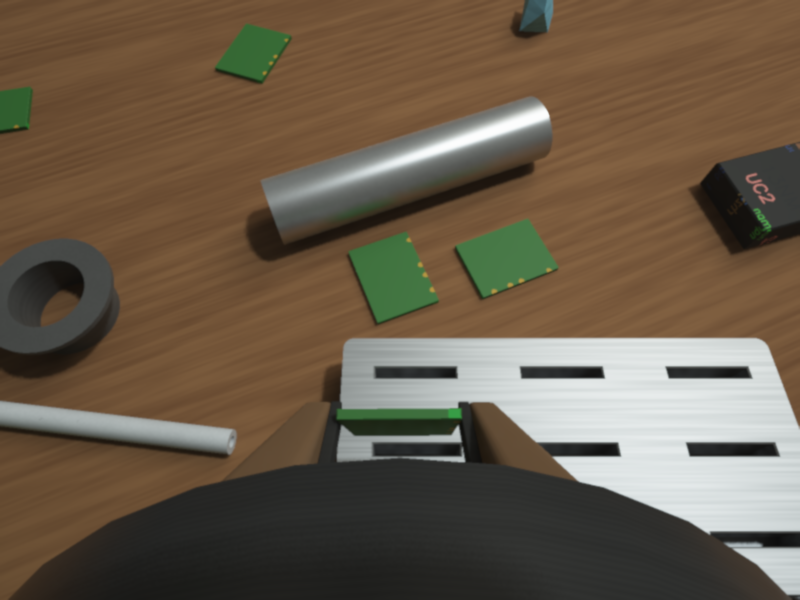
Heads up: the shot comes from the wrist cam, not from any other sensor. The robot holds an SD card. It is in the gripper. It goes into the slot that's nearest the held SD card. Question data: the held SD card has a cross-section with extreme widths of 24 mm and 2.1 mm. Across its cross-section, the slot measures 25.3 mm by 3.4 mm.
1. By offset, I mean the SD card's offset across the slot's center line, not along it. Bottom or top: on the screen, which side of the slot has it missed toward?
bottom
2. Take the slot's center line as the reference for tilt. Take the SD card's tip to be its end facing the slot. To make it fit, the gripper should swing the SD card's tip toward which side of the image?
Left
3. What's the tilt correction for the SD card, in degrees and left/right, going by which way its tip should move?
1.7° left
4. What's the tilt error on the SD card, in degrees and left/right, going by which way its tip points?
1.7° right
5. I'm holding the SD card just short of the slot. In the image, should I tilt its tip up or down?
Down
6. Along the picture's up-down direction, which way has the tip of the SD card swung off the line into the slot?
Upward
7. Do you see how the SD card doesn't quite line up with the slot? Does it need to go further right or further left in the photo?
It needs to go further right.
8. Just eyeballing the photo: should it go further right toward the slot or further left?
It should go further right.
